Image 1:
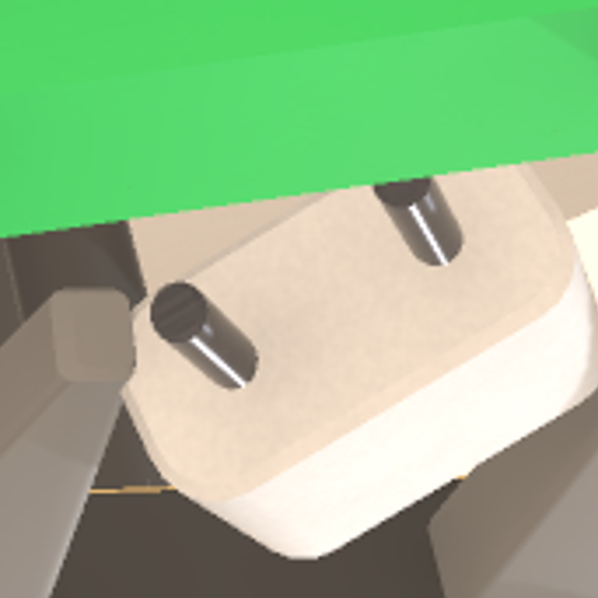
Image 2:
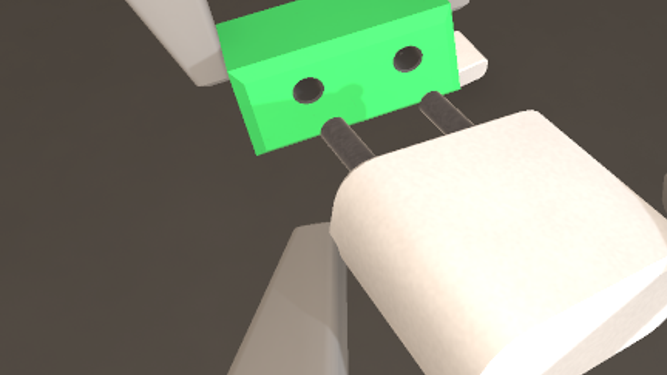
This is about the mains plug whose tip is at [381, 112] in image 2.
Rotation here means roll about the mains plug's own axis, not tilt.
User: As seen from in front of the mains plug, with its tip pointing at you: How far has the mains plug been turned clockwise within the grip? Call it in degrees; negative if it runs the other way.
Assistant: -20
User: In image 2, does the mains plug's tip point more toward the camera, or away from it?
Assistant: Away
